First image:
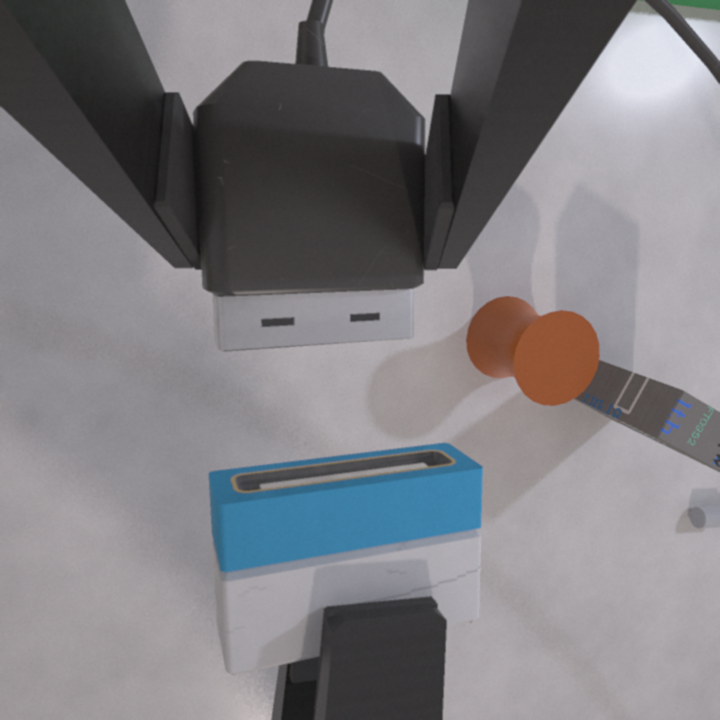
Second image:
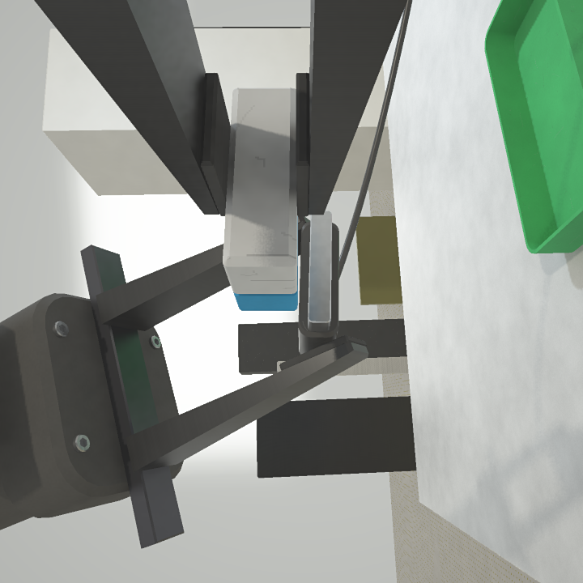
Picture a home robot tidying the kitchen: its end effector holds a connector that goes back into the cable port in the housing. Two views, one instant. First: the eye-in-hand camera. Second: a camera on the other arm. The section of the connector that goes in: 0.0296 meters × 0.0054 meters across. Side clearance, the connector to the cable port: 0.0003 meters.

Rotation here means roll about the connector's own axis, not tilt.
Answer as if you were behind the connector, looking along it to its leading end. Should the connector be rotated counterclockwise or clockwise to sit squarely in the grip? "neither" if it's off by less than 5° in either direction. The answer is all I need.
clockwise

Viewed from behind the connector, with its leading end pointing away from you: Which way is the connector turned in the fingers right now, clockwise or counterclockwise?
counterclockwise

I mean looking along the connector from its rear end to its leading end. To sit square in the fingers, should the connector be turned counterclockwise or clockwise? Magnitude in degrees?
clockwise, 20°

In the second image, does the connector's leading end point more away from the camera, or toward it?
toward
